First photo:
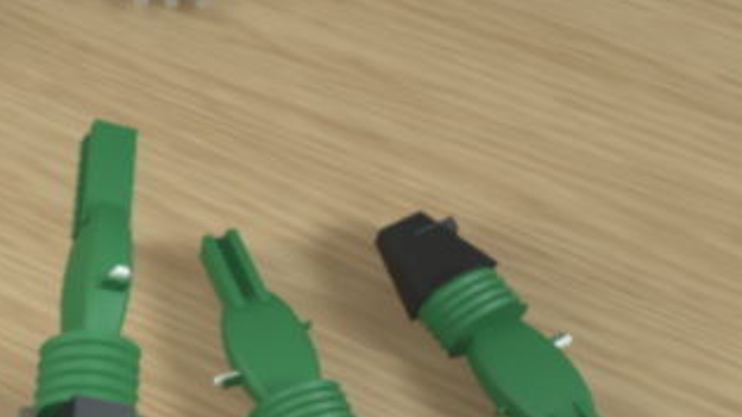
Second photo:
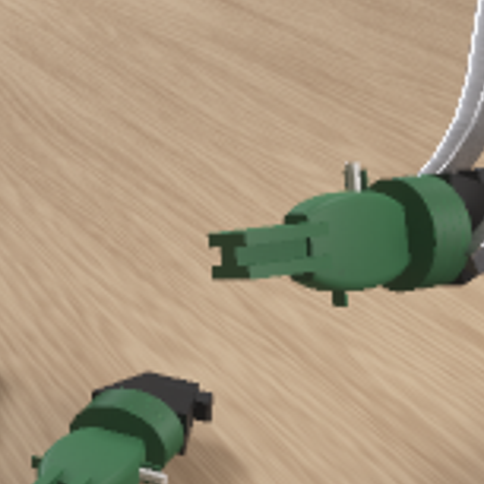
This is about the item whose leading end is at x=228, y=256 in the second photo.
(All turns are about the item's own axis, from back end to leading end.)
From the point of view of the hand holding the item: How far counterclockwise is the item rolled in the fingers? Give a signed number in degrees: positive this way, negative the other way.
-19

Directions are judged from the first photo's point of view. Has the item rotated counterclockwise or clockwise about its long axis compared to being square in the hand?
Clockwise

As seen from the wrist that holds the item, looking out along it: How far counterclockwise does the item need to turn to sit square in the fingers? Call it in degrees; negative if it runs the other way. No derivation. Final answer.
19
